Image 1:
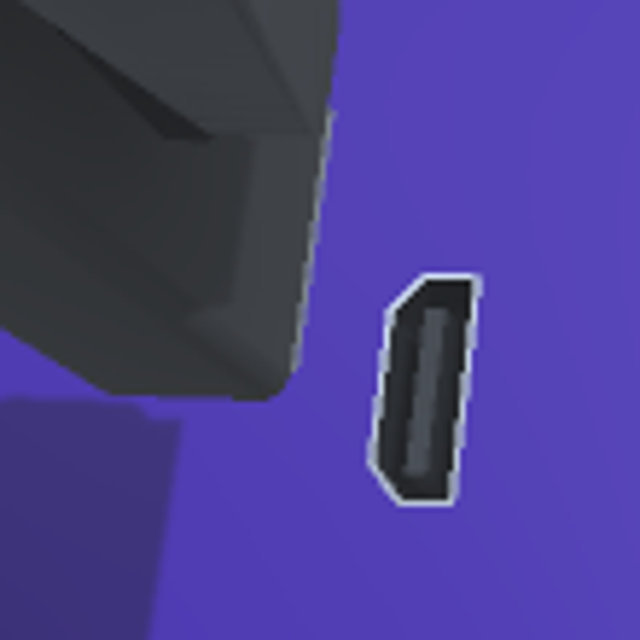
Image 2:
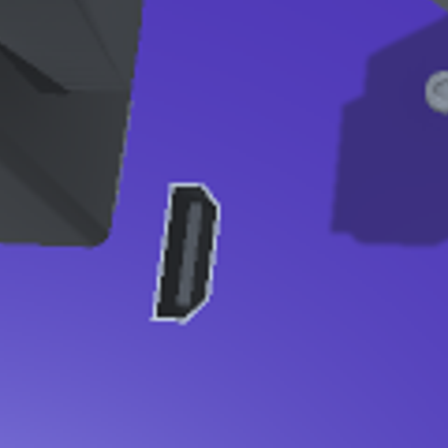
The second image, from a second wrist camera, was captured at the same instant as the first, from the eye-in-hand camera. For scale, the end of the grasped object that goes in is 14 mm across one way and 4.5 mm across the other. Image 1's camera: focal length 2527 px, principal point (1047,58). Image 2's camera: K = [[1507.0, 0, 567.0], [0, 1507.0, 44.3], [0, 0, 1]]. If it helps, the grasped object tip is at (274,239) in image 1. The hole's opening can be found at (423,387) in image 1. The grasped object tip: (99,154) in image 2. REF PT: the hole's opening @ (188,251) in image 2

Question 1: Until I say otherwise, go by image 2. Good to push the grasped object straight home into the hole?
Yes. It's lined up and straight, so slide it straight in.
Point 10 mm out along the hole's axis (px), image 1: (388,352)
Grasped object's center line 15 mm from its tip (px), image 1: (184,152)
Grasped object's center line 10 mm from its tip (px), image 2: (66,118)
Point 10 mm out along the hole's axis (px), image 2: (167,229)
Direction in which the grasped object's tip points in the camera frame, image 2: [-0.03, 0.36, 0.93]
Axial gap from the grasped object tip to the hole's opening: 36 mm
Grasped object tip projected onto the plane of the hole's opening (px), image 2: (188,251)
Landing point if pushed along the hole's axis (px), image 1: (422,389)
